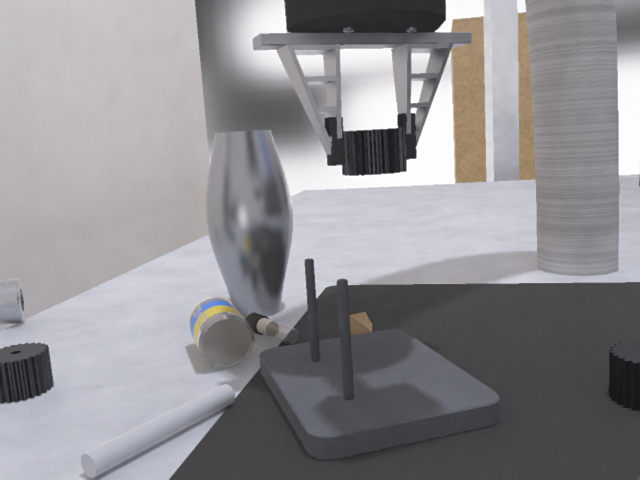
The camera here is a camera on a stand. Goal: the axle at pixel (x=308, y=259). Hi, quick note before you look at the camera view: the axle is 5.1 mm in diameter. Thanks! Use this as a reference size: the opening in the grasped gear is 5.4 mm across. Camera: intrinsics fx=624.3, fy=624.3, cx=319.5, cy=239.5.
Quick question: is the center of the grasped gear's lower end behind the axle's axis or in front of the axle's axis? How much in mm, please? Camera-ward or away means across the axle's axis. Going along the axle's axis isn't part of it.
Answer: Can't tell exactly from this view: somewhere between 3 mm in front and 9 mm behind. A closer look or another angle would help.

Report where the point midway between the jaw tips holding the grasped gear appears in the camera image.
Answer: (372, 162)

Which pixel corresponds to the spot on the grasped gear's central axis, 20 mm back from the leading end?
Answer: (372, 134)

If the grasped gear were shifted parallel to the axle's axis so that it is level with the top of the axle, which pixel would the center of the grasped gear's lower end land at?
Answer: (378, 252)

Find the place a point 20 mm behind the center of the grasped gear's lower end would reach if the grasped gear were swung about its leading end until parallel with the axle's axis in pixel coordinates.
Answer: (372, 134)

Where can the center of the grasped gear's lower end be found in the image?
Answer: (374, 173)

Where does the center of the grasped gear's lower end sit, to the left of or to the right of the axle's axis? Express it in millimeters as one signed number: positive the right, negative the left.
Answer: 37

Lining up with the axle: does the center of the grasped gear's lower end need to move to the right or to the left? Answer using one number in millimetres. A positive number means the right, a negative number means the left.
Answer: -37

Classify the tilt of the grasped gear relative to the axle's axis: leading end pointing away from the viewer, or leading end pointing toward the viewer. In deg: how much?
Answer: 0°

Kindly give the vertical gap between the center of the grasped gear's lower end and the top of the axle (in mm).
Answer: 43 mm

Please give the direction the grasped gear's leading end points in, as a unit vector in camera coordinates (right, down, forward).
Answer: [0.06, 0.98, 0.17]

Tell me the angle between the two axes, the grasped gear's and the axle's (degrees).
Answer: 0°
